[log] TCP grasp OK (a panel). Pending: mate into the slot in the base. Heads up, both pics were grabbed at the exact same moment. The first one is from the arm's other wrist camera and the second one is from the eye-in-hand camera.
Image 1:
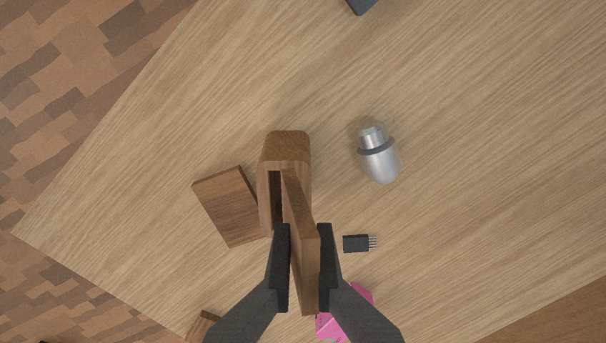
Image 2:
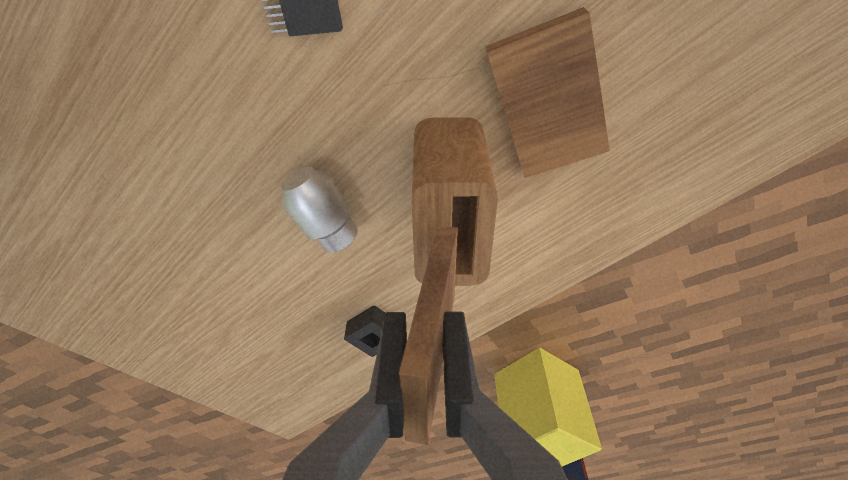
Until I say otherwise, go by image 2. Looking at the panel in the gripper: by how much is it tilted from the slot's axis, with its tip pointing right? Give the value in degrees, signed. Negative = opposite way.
10.6
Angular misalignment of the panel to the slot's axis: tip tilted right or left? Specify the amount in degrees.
Right, 10.6 degrees
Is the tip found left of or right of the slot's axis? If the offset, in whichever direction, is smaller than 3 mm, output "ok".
Left
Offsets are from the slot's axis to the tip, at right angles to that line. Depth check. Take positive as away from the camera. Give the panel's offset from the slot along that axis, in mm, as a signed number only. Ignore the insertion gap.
+5
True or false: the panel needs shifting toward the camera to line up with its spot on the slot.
True
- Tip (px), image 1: (288, 199)
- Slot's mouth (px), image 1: (278, 202)
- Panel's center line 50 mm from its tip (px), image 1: (307, 268)
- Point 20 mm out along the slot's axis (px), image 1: (275, 224)
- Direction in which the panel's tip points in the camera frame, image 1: [-0.18, -0.42, 0.89]
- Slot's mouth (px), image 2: (462, 239)
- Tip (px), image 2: (446, 264)
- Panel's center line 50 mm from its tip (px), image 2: (419, 392)
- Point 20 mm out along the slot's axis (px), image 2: (466, 279)
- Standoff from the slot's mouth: 0.7 cm
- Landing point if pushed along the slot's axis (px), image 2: (445, 250)
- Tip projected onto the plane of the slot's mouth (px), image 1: (289, 192)
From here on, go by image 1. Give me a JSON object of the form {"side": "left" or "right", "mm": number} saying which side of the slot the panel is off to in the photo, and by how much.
{"side": "right", "mm": 5}
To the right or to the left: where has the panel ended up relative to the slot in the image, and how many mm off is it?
To the right, 5 mm
